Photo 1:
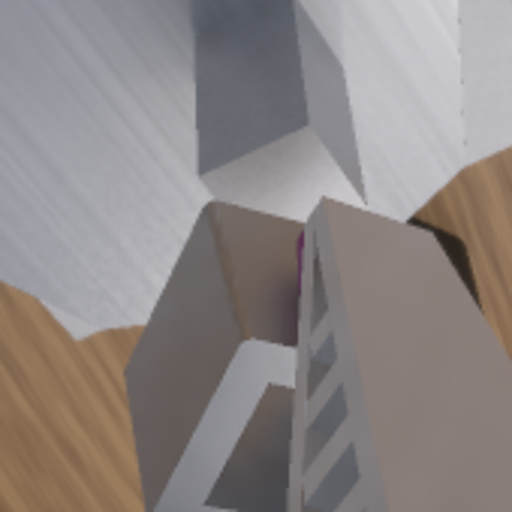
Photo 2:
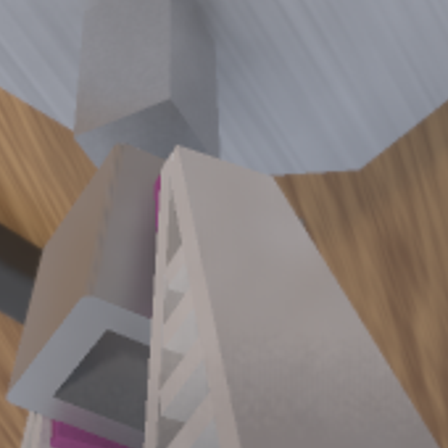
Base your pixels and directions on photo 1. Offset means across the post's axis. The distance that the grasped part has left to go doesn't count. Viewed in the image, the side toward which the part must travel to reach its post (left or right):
Right

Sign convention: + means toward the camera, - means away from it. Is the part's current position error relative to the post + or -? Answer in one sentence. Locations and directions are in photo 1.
The error is -.

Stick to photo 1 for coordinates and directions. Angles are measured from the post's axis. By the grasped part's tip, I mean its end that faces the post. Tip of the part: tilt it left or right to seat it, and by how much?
Right by 8°

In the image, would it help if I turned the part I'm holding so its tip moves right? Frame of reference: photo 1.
Yes

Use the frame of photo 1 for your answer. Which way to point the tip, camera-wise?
Toward the camera.

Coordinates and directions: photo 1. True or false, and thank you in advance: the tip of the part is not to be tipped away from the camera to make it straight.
True

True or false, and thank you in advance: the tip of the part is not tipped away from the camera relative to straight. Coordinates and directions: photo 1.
False
